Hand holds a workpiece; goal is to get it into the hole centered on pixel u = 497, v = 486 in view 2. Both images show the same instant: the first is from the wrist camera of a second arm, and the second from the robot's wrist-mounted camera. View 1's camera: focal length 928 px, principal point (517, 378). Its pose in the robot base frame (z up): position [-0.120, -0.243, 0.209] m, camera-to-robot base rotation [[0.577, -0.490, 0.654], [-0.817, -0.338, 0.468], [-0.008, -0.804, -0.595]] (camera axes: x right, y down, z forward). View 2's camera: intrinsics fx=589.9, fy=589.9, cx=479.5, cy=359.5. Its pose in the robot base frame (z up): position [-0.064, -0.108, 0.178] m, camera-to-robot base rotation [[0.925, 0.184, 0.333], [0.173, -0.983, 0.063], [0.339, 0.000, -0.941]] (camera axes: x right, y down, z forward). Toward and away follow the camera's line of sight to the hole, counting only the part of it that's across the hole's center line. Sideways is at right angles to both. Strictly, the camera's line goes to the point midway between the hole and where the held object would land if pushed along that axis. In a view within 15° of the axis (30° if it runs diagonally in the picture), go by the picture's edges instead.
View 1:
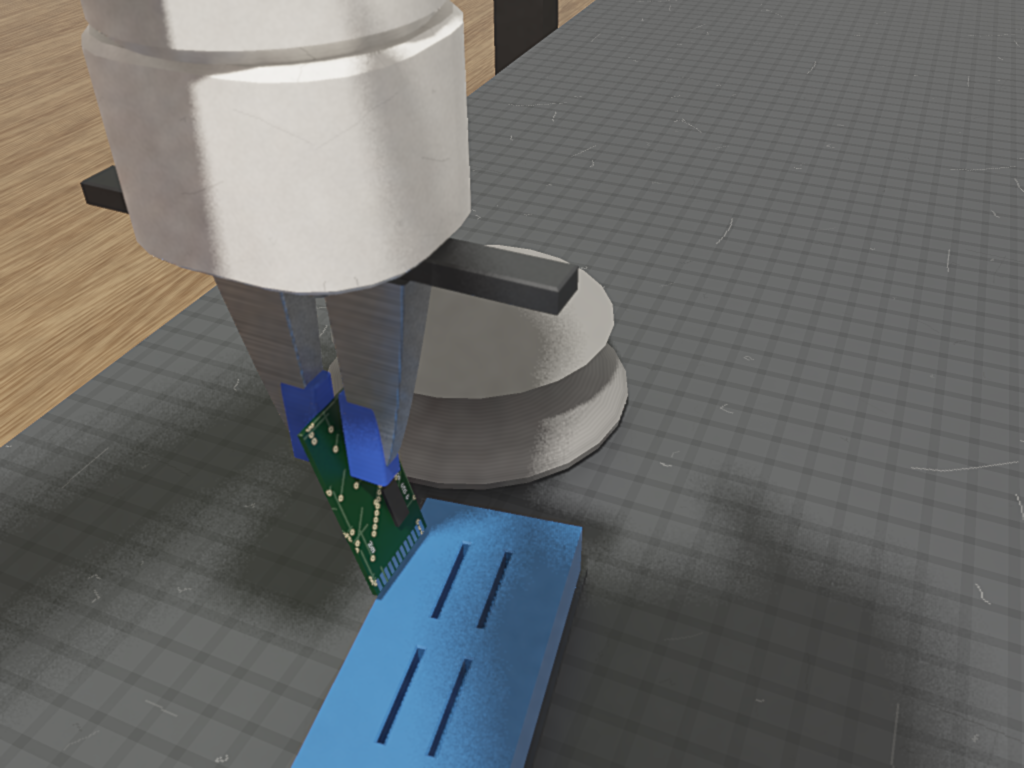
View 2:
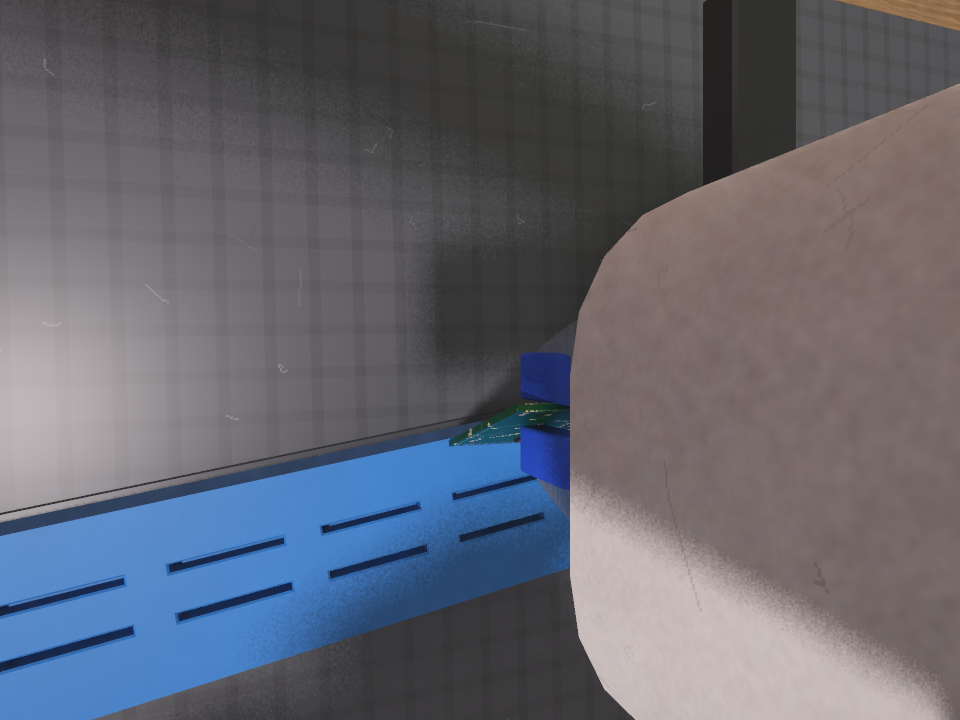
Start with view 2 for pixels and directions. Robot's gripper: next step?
Tilt the workpiece's tail end 13° toward the bottom of the picture and 8° to the far side, pivoting on its tip. Twist it 9° counterclockwise, as seen from its tail end. Move the workpiece 11 mm toward the bottom of the picture and 8 mm to the far side. Then push it straight in.
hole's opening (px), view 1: (450, 578)
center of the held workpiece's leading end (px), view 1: (401, 559)
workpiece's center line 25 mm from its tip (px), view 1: (369, 487)
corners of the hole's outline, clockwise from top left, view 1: (462, 541), (469, 543), (438, 617), (430, 616)
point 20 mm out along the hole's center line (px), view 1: (446, 524)
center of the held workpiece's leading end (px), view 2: (493, 441)
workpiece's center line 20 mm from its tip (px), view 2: (519, 430)
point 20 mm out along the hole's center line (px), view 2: (526, 502)
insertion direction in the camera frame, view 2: [-0.34, 0.00, 0.94]
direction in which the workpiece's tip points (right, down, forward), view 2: [-0.30, 0.26, 0.92]
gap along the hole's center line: 3 mm
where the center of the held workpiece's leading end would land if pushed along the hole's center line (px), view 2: (489, 439)
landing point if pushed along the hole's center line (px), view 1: (402, 568)
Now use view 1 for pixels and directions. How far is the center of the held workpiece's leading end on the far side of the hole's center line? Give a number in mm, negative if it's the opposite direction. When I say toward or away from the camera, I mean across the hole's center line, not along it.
5
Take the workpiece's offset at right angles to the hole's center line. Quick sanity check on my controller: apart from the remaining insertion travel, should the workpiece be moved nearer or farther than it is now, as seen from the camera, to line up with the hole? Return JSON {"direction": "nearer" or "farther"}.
{"direction": "nearer"}
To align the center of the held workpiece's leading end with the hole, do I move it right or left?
right
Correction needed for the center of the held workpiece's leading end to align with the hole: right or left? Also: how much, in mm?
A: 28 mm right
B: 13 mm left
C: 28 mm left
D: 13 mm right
D
